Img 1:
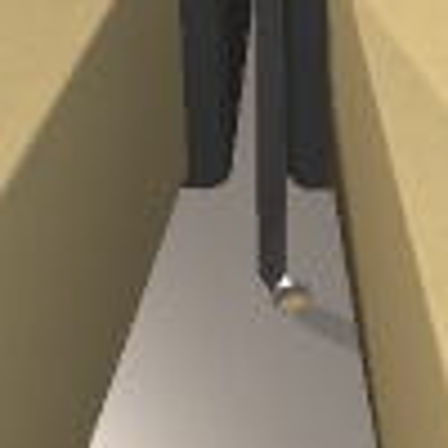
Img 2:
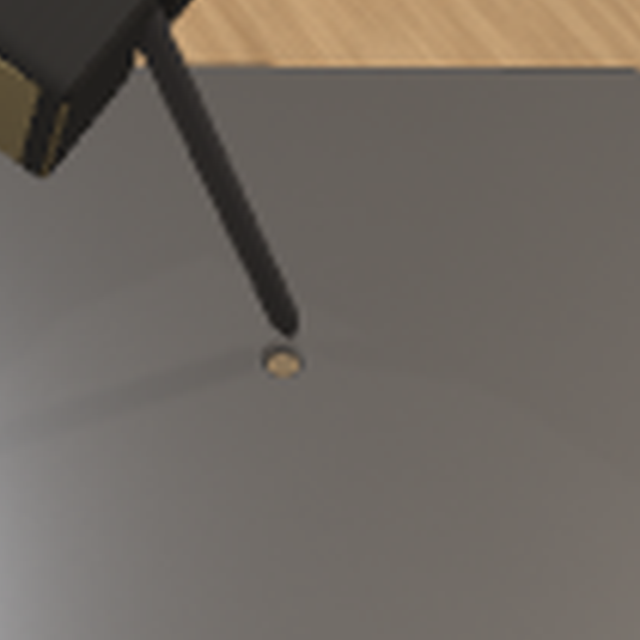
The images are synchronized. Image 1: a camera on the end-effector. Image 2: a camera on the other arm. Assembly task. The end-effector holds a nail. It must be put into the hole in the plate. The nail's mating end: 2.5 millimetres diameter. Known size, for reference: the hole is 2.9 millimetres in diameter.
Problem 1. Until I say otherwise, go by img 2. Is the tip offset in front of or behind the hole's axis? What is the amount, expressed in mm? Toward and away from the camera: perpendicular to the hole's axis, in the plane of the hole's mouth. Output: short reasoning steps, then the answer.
Img 2: tip at (293, 337), hole at (283, 358)
Img 1: tip at (271, 289), hole at (290, 295)
Let g be the gap along the axis, d the offset away from img 2's camera, and s the offset to the right in img 2
s ≈ 0.8 mm
In img 2 it looks 1.7 mm out along the axis: 0.48 g + 0.88 d = 1.7
In img 1 it looks 1.0 mm out along the axis: 0.59 g - 0.29 d + 0.75 s = 1.0
Solving: g = 1.3 mm, d = 1.2 mm
So: 1.2 mm behind
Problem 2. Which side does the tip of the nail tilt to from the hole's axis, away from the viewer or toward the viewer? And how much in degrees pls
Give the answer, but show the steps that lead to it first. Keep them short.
Tip at (293, 337)
30 mm back along its center line: (215, 169)
If it were straight, that would be at (295, 142)
The difference has a component of 22.8 px toward the viewer
At about 11.3 px/mm, that's 22.8 / 11.3 = 2.0 mm
Its back end leans asin(2.0 / 30) = 4° that way, so its tip points away from the viewer
So: 4° away
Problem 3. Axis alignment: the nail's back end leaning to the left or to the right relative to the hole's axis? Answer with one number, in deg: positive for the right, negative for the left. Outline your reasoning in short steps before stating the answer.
Tip at (293, 337)
30 mm back along its center line: (215, 169)
If it were straight, that would be at (295, 142)
The difference has a component of 80.1 px to the left
At about 13.46 px/mm, that's 80.1 / 13.46 = 6.0 mm
Its back end leans asin(6.0 / 30) = 12° that way, so its tip points to the right
So: -12
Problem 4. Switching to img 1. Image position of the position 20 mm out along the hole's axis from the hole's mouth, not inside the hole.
(252, 158)
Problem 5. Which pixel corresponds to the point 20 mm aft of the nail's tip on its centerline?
(271, 174)
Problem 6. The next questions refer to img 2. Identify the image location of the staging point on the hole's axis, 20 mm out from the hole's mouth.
(283, 234)
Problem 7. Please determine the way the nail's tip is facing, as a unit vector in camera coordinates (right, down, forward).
[0.16, 0.47, 0.87]
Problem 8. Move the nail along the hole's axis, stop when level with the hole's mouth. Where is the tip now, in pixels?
(293, 344)
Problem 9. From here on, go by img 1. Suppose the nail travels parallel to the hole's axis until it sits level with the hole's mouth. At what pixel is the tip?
(273, 296)
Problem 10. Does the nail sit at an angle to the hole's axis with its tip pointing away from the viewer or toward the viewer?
Away
